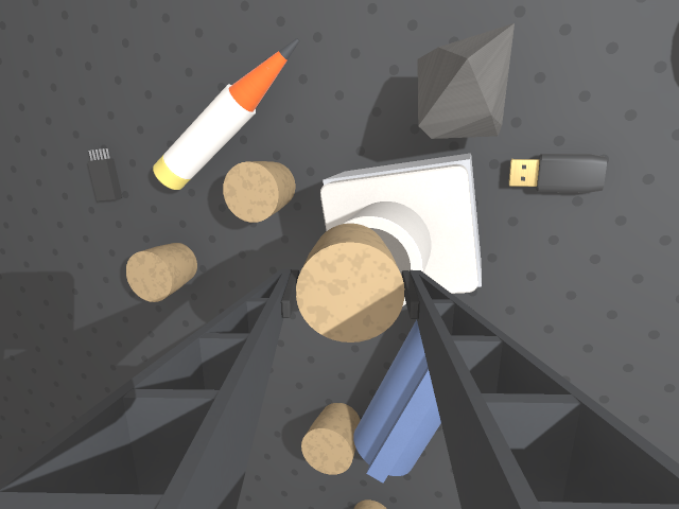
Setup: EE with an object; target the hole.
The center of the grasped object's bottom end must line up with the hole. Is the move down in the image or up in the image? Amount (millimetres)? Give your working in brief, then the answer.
Leading end at x=350, y=259, hole at x=370, y=267
Gap along the axis ≈ 12.6 mm
Pushed straight in, it lands at x=359, y=249
Its miss has a component of 16.7 px up in the image
Scale that way ≈ 2.69 px/mm
Offset = 16.7 / 2.69 = 6.2 mm
So: down, 6.2 mm

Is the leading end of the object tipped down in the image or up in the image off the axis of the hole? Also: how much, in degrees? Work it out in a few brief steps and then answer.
Leading end at x=350, y=259
20 mm back along its center line: x=350, y=282
If it were straight, that would be at x=332, y=278
The difference has a component of 2.8 px down in the image
At about 3.25 px/mm, that's 2.8 / 3.25 = 0.9 mm
Its tail end leans asin(0.9 / 20) = 3° that way, so its leading end points up in the image
So: up, 3°

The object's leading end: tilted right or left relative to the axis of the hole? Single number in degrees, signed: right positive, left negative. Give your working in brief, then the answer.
Leading end at x=350, y=259
20 mm back along its center line: x=350, y=282
If it were straight, that would be at x=332, y=278
The difference has a component of 16.8 px right
At about 3.33 px/mm, that's 16.8 / 3.33 = 5.0 mm
Its tail end leans asin(5.0 / 20) = 14° that way, so its leading end points left
So: -14
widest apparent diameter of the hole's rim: 80 px
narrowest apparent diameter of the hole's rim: 74 px
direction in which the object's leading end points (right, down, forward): [0.02, -0.32, 0.95]
